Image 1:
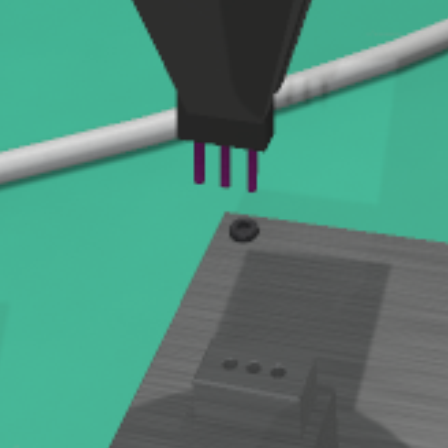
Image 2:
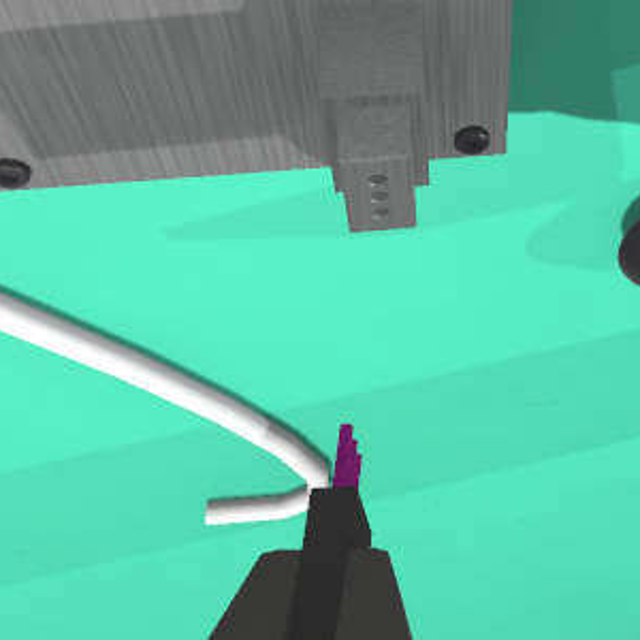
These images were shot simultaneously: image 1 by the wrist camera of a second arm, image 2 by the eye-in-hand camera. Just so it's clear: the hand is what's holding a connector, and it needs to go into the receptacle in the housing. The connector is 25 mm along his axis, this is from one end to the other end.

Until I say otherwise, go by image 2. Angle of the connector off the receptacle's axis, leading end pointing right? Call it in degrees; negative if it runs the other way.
7
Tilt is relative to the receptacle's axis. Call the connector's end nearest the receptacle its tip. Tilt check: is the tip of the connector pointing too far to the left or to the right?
right
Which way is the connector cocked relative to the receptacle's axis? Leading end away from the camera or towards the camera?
Away
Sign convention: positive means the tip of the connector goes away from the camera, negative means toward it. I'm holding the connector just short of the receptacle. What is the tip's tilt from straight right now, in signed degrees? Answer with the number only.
2
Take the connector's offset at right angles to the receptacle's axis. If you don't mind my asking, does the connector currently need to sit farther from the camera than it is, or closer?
closer
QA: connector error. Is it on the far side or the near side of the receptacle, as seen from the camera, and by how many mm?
Far side, 3 mm
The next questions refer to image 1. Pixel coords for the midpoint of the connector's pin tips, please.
(225, 185)
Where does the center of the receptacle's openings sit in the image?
(253, 367)
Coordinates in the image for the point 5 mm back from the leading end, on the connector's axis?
(225, 152)
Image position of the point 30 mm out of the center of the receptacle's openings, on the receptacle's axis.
(236, 199)
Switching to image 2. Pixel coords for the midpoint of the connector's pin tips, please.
(351, 441)
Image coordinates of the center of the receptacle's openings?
(379, 197)
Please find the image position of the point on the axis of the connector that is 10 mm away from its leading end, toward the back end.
(339, 539)
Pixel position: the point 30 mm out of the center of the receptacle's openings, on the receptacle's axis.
(386, 438)
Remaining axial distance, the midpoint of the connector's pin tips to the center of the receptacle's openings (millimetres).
29 mm
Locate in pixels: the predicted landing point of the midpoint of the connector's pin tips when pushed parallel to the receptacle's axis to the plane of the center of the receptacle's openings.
(349, 212)
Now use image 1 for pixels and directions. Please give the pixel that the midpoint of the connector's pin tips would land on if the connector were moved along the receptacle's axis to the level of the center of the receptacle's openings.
(243, 344)
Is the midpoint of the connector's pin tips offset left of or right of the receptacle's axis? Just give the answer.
Left
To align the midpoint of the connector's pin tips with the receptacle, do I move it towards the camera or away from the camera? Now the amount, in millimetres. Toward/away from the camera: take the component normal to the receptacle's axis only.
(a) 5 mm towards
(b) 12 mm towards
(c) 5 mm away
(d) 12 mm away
a
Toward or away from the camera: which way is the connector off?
Away from the camera
